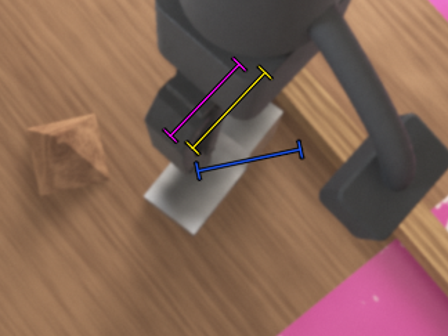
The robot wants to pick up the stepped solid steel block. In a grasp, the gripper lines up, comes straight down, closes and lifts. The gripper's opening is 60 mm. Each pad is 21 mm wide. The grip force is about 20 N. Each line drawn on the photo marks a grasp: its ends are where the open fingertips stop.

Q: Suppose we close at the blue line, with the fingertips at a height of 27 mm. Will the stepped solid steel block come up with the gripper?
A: No
